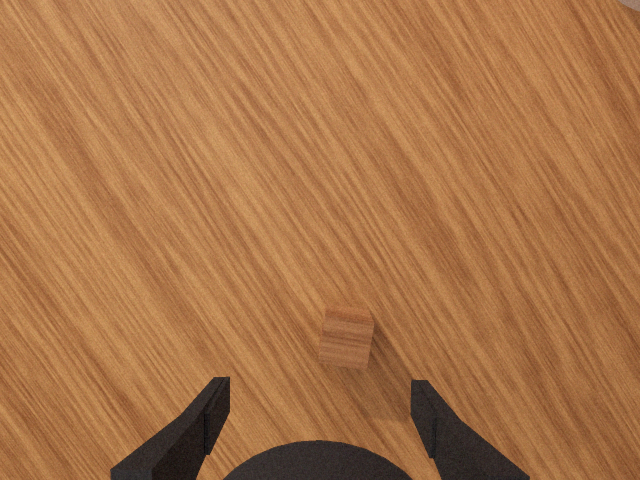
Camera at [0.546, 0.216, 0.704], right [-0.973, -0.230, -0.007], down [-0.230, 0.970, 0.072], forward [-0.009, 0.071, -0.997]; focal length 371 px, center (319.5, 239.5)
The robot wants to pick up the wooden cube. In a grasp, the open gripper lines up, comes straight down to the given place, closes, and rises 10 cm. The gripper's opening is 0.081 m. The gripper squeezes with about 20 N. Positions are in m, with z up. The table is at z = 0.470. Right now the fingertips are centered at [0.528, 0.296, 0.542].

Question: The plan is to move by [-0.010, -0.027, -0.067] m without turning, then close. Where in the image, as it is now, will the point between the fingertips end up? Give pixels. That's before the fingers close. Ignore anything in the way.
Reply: [345, 306]

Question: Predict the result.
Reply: It's held firmly, and lifts cleanly.

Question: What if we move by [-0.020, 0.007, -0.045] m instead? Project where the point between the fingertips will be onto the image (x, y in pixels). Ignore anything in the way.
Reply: [352, 375]

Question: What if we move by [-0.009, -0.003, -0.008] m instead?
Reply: [340, 386]

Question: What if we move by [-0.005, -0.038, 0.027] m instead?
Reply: [355, 337]

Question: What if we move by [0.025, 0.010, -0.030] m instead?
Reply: [271, 373]
